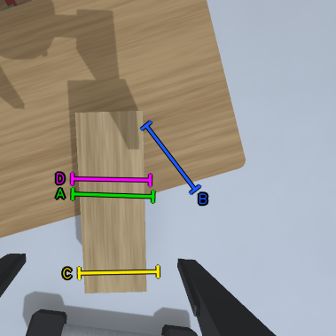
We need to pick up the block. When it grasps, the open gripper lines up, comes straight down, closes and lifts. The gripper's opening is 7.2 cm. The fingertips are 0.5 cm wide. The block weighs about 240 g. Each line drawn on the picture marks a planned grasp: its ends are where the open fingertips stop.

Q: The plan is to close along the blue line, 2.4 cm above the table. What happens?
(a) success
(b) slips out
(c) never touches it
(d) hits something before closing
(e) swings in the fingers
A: d
